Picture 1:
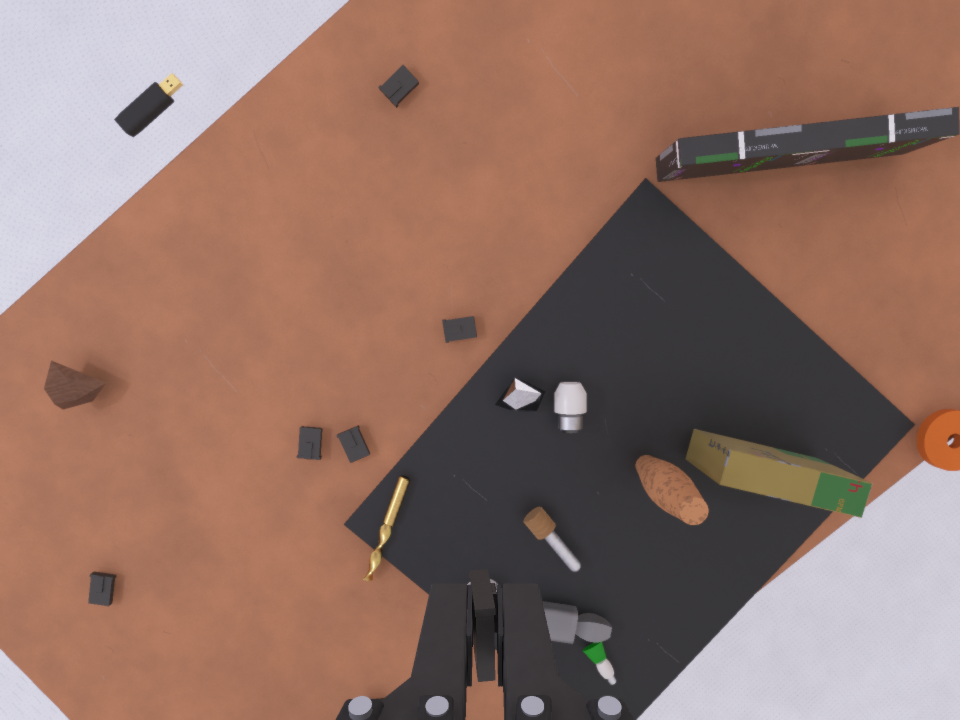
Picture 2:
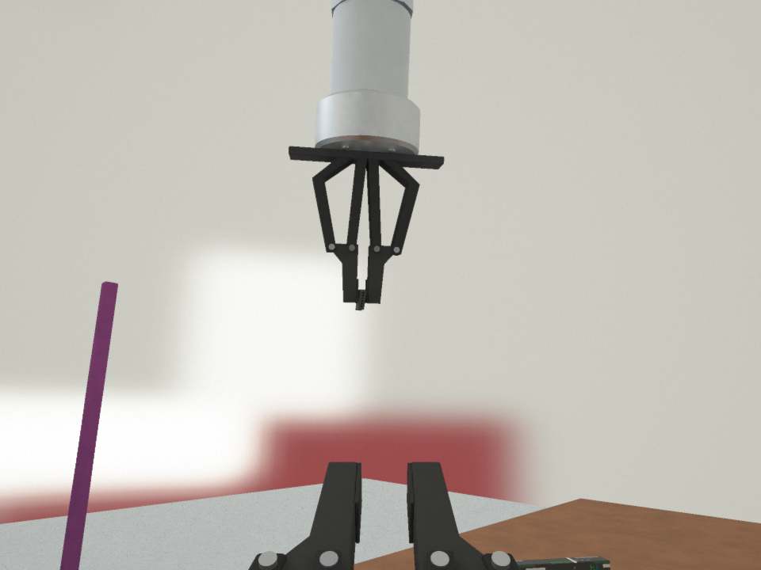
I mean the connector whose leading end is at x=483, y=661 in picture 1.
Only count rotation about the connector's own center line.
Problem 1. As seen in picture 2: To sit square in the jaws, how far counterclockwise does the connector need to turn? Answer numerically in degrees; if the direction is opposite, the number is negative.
5.9

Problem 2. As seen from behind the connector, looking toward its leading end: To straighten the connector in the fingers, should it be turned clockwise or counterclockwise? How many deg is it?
clockwise, 5.9 degrees

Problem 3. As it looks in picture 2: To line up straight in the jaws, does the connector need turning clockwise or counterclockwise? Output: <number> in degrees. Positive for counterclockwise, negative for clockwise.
5.9
